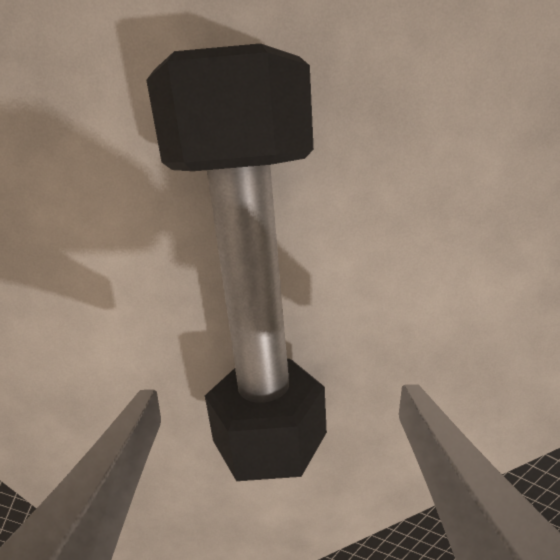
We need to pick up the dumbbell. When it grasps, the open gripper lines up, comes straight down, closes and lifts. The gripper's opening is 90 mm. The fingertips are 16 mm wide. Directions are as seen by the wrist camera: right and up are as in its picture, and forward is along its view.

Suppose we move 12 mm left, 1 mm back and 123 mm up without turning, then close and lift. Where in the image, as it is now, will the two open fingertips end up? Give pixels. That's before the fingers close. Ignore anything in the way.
(125, 73) and (368, 70)

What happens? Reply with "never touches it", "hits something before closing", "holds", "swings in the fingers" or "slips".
swings in the fingers
